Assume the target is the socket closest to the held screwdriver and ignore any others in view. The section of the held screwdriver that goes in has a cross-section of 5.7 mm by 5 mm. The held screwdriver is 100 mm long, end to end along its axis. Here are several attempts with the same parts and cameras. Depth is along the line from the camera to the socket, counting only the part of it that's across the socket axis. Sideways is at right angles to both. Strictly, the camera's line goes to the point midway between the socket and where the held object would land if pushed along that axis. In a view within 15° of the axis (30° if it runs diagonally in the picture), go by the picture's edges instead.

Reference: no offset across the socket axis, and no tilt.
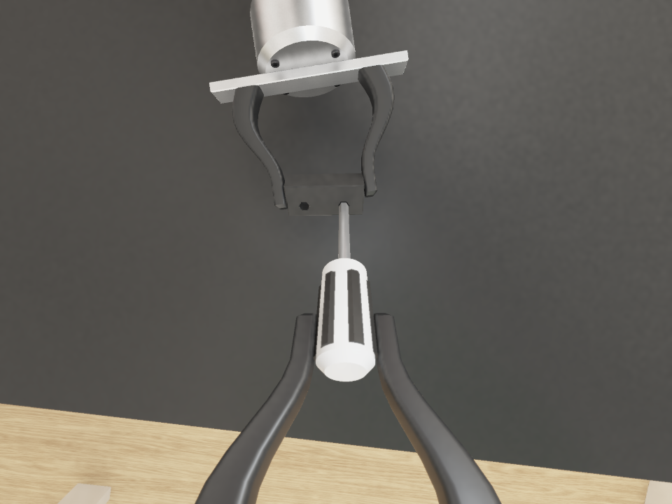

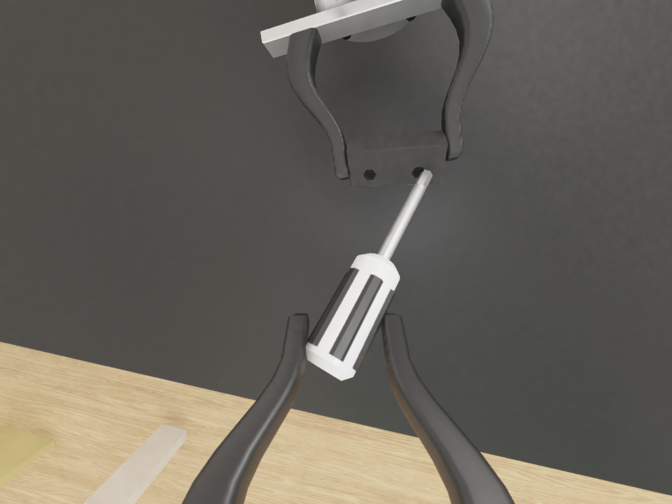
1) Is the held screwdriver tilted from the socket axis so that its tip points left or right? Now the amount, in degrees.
26° right

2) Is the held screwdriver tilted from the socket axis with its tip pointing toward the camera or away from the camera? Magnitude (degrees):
8° toward
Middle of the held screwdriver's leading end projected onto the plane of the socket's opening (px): [426, 172]

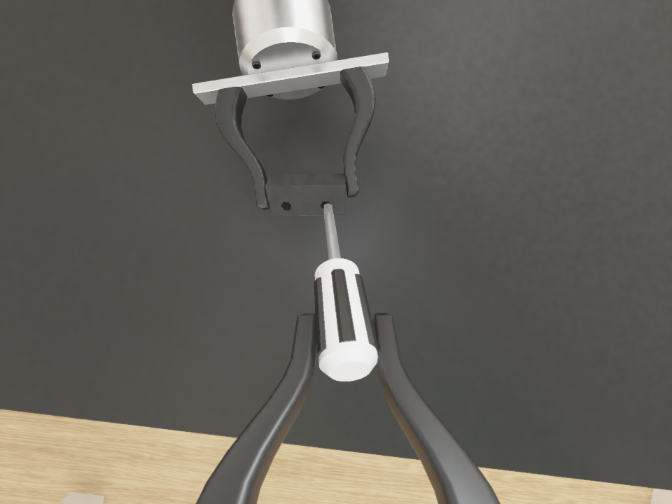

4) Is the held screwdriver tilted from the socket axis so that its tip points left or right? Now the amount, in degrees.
6° left

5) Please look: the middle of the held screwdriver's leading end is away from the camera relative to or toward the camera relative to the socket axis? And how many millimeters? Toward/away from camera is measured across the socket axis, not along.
0.4 mm away

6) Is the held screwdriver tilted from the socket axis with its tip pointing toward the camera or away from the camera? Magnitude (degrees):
0°
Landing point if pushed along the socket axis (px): [327, 206]

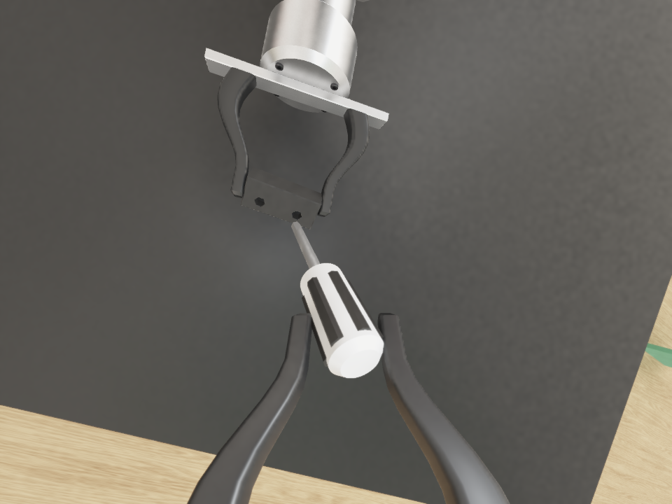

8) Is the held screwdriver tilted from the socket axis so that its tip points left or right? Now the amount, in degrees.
17° left

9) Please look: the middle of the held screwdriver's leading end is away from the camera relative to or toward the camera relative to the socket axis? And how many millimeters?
1.5 mm away

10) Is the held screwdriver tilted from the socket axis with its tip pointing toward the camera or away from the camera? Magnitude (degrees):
9° away
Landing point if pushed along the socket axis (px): [297, 217]

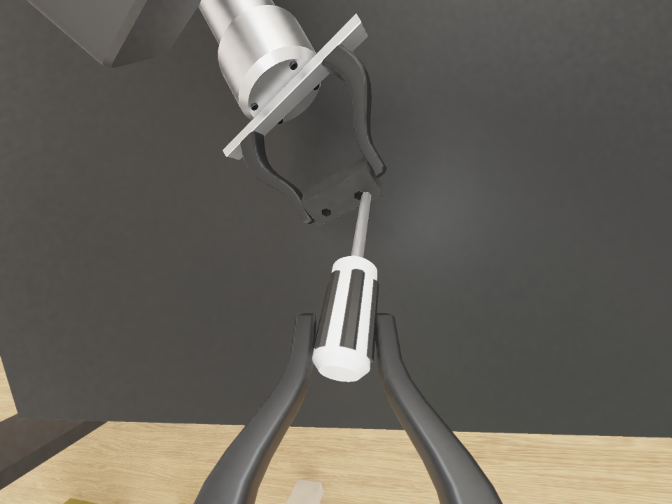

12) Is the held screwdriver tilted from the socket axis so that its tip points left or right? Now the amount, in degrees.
6° right

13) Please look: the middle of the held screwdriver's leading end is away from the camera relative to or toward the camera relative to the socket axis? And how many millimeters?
2.0 mm toward

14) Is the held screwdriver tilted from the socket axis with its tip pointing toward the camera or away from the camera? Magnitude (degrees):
3° toward
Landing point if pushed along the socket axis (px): [366, 192]

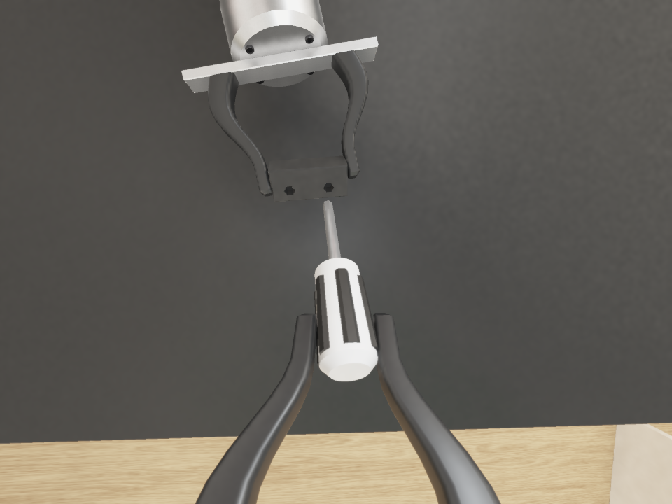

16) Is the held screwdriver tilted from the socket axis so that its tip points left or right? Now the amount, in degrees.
2° right

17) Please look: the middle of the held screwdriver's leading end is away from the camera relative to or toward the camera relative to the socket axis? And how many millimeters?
5.0 mm away

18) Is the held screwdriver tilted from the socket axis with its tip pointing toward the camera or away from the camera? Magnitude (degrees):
2° toward
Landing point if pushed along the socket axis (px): [326, 195]

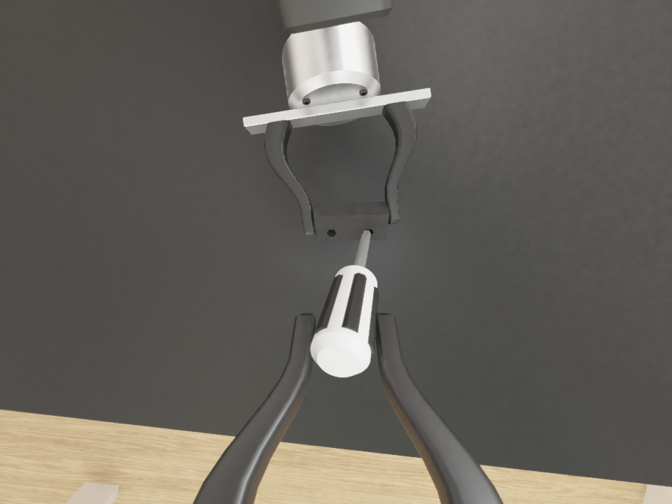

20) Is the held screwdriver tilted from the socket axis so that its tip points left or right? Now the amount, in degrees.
7° right

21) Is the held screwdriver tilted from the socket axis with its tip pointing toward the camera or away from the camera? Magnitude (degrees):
15° away
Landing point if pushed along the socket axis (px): [366, 232]

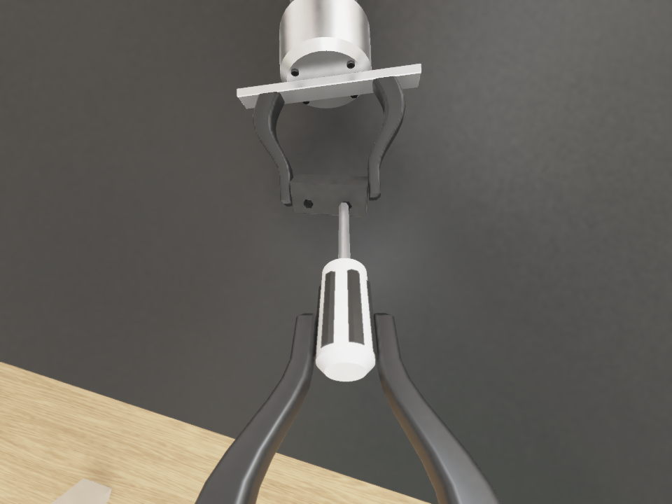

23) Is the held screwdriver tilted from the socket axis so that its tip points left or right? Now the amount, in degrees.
10° left

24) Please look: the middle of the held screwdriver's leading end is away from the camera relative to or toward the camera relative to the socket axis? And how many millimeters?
0.2 mm toward

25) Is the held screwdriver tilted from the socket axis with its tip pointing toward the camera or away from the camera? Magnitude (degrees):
4° toward
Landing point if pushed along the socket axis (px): [344, 205]
